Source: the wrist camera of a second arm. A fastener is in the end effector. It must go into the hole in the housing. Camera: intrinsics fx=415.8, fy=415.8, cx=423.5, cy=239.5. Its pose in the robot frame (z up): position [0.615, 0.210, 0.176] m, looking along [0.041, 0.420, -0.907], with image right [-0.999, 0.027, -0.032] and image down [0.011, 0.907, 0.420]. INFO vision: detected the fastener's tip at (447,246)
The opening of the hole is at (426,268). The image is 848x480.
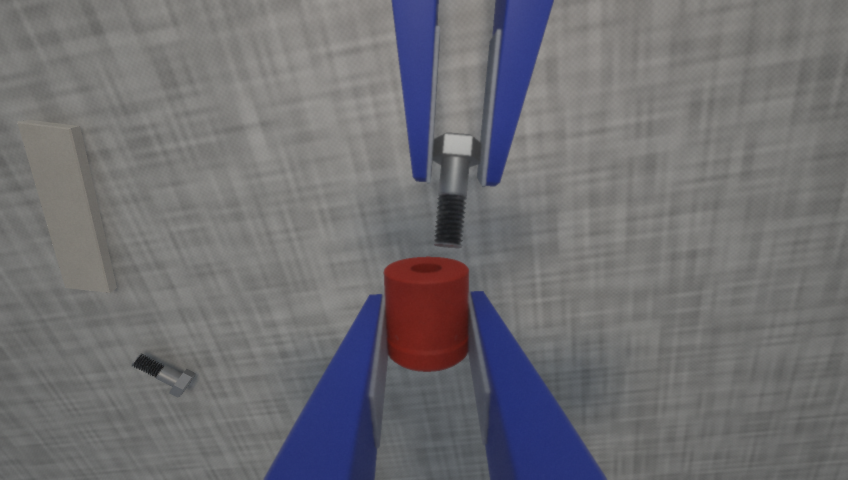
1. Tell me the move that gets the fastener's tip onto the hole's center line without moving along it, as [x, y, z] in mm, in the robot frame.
[5.7, -1.1, 5.7]
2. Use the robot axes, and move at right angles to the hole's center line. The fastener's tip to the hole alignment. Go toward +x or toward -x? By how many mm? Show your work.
Move to the right ≈ -5.7 mm, along [-1.00, 0.00, -0.01]
Move away from the viewer ≈ -5.8 mm, along [0.01, 0.19, -0.98]
x: -5.7 × -1.0 + -5.8 × 0.01 = 5.6 mm
So: 5.6 mm +x
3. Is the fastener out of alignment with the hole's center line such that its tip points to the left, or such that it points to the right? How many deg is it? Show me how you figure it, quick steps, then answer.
Tip at (447,246)
20 mm back along its center line: (454,174)
If it were straight, that would be at (447,171)
The difference has a component of 8.2 px to the right
At about 3.77 px/mm, that's 8.2 / 3.77 = 2.2 mm
Its rear end leans asin(2.2 / 20) = 6° that way, so its tip points to the left
So: 6° left
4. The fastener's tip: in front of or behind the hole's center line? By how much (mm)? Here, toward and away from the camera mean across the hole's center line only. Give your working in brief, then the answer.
Tip at (447,246), hole at (426,268)
Gap along the axis ≈ 4.1 mm
Pushed straight in, it lands at (447,261)
Its miss has a component of 6.4 px away from the viewer
Scale that way ≈ 1.11 px/mm
Offset = 6.4 / 1.11 = 5.8 mm
So: 5.8 mm behind
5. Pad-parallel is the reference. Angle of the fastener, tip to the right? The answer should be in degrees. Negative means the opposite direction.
-2
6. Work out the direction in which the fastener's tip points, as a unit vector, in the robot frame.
[0.11, 0.86, 0.50]
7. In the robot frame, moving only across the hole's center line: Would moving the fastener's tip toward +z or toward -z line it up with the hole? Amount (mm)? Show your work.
Move to the right ≈ -5.7 mm, along [-1.00, 0.00, -0.01]
Move away from the viewer ≈ -5.8 mm, along [0.01, 0.19, -0.98]
z: -5.7 × -0.01 + -5.8 × -0.98 = 5.7 mm
So: 5.7 mm +z
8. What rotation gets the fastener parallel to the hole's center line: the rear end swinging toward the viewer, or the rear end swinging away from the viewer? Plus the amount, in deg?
19° toward
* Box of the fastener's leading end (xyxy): [433, 244, 461, 248]
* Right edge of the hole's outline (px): (442,267)
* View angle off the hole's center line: 72°
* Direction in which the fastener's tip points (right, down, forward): [-0.10, 0.99, -0.09]
